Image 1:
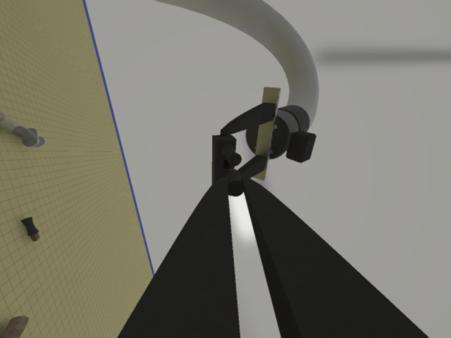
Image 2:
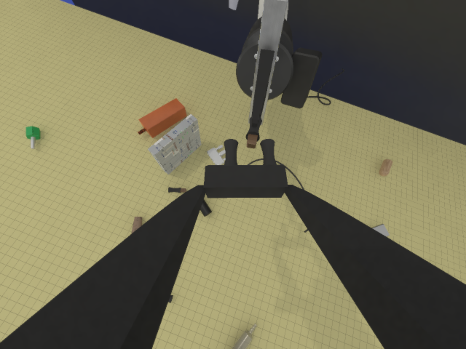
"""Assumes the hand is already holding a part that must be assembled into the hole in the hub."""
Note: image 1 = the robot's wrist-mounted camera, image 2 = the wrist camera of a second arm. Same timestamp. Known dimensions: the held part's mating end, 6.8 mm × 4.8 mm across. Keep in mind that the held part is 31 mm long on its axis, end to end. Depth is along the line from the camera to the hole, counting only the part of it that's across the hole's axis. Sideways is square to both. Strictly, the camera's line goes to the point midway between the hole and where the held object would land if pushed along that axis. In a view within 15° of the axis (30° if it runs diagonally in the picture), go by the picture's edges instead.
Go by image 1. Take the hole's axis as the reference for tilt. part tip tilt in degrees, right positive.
6
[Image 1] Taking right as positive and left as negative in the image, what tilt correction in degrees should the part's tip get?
-6°
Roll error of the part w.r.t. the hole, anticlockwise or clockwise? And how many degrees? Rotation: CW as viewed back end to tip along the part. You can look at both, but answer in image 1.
Unclear from this view: probably between 3° clockwise and 27° anticlockwise. I'd look again from closer, or from another side.
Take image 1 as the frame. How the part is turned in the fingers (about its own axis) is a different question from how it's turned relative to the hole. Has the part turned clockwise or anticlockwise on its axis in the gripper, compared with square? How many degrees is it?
Unclear from this view: probably between 25° clockwise and 4° anticlockwise. A closer look or another angle would help.
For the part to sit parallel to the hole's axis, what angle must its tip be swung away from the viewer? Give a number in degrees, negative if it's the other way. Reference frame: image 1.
-15
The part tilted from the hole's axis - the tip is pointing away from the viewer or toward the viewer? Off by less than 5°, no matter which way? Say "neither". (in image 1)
away
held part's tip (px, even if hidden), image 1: (232, 172)
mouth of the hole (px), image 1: (226, 164)
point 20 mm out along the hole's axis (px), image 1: (233, 175)
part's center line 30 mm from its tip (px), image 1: (235, 187)
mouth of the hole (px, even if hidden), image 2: (250, 169)
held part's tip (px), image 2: (251, 146)
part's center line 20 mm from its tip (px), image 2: (254, 129)
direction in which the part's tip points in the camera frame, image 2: [-0.17, 0.75, -0.63]
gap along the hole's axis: 18.9 mm
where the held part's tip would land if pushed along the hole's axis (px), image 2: (252, 169)
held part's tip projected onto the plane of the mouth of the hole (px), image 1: (226, 162)
